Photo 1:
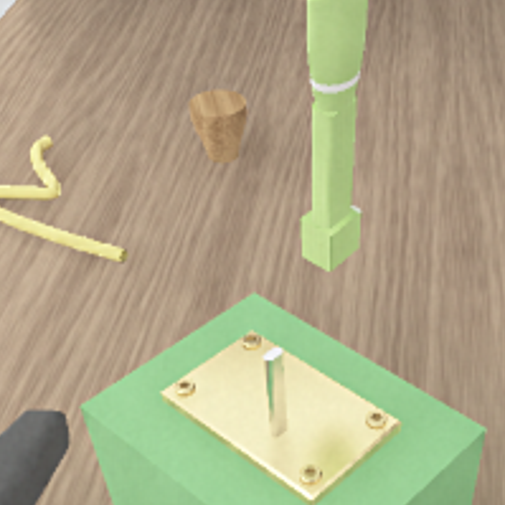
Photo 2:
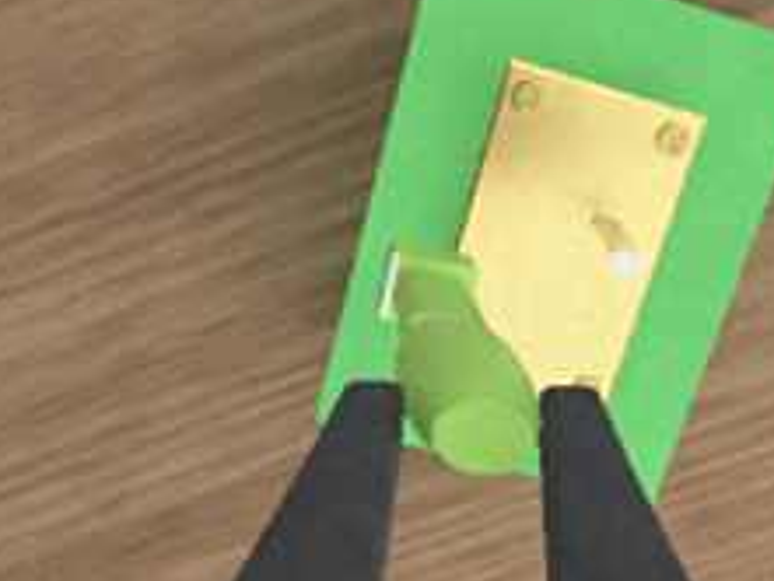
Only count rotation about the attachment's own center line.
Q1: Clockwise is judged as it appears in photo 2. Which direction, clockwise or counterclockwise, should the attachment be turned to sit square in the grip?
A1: counterclockwise
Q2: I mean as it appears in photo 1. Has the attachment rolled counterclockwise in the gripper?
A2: no
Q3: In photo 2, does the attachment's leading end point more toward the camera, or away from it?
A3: away
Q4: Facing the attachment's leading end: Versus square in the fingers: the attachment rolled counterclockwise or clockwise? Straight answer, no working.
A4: counterclockwise
